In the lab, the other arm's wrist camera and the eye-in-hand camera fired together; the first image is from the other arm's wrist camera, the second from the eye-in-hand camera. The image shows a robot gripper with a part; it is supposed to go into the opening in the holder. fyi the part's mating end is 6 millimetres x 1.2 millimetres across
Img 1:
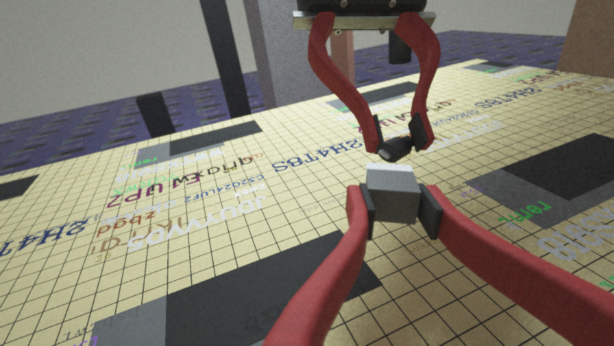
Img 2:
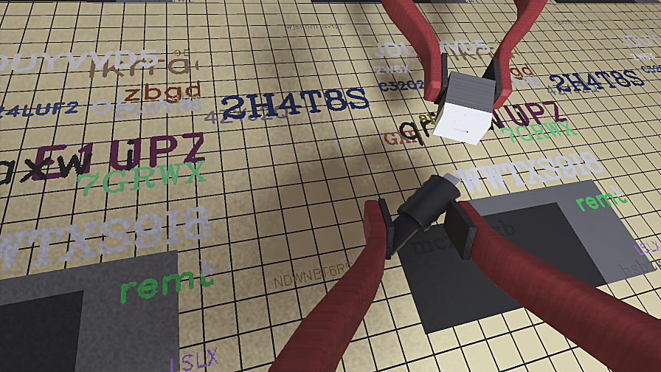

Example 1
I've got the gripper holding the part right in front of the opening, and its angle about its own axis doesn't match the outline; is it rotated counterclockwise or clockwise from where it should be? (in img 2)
It's rotated 21.4° counterclockwise from where it should be.
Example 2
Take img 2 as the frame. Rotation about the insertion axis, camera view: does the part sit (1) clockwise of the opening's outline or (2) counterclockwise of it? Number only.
2
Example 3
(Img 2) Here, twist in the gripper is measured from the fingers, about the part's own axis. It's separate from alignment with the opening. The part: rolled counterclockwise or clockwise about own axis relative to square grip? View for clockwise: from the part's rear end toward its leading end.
counterclockwise
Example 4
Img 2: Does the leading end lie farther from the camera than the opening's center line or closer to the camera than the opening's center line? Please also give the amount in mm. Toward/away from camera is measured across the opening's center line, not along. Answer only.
closer, 1 mm
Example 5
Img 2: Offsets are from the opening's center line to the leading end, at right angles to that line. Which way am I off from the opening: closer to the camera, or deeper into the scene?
Closer to the camera.
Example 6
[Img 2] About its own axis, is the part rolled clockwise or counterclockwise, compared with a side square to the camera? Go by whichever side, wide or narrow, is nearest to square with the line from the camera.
counterclockwise
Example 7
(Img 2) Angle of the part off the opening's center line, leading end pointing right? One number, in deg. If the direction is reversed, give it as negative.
29.7
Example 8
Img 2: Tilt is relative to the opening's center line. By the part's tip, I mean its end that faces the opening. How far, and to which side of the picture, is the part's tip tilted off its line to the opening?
29.7° to the right
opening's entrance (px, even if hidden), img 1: [386, 178]
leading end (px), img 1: [383, 155]
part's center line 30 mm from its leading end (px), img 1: [405, 143]
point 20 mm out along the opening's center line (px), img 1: [383, 160]
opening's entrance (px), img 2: [460, 130]
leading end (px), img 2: [453, 176]
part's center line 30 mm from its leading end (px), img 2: [399, 231]
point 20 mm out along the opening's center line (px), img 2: [453, 171]
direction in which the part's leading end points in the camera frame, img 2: [0.73, -0.64, 0.24]
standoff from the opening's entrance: 23 mm
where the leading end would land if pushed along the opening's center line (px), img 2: [461, 128]
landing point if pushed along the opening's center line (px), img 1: [386, 175]
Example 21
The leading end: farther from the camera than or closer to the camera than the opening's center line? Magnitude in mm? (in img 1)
closer, 1 mm
